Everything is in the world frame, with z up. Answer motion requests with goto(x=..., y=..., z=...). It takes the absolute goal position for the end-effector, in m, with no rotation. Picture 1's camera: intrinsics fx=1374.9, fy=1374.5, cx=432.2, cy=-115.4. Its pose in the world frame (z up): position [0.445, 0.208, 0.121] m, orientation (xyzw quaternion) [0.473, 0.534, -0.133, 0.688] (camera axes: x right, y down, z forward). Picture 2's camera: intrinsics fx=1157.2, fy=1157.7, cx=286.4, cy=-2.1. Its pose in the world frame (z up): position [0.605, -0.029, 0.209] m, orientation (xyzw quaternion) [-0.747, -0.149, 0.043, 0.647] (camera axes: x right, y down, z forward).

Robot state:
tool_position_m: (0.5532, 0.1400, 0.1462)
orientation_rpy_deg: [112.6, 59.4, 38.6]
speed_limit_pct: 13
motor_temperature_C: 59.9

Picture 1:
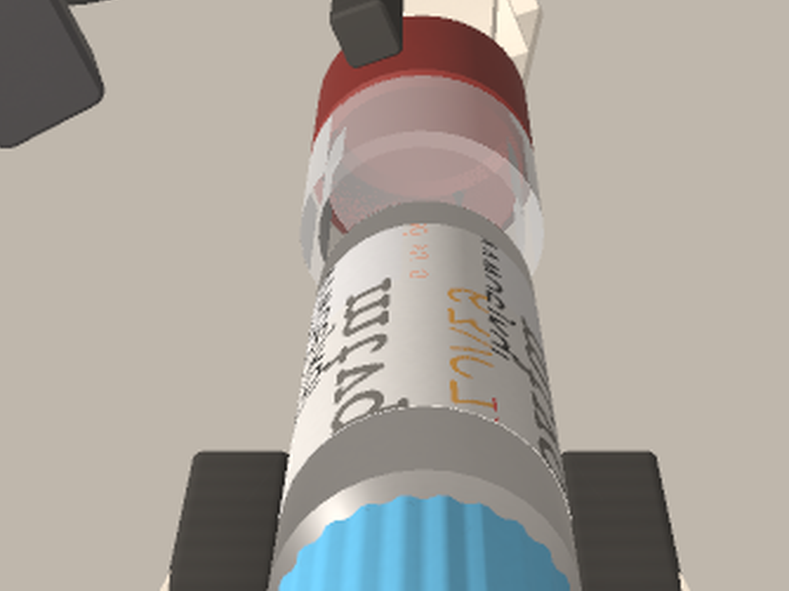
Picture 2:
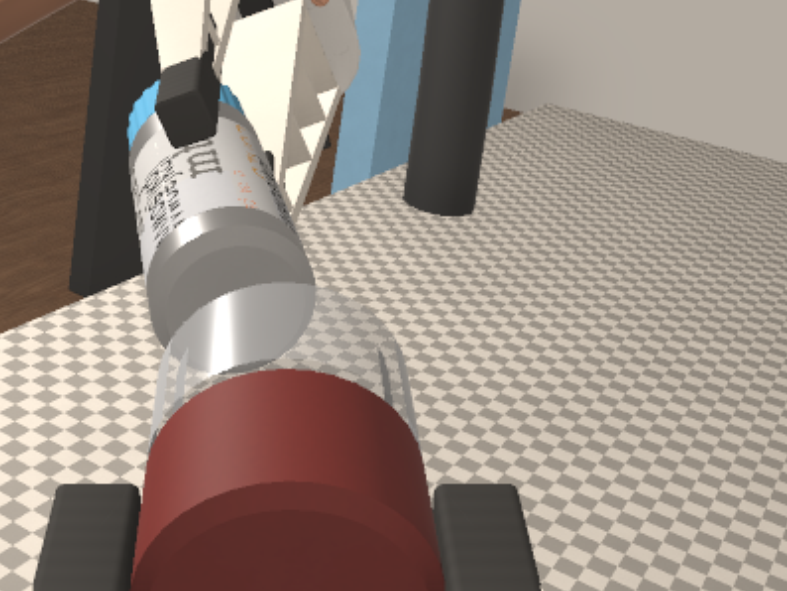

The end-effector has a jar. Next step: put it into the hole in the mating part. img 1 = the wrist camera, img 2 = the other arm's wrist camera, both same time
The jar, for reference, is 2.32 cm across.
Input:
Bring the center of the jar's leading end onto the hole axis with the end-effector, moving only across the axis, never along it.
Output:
goto(x=0.5587, y=0.1411, z=0.1497)
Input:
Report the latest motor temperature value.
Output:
59.9 C
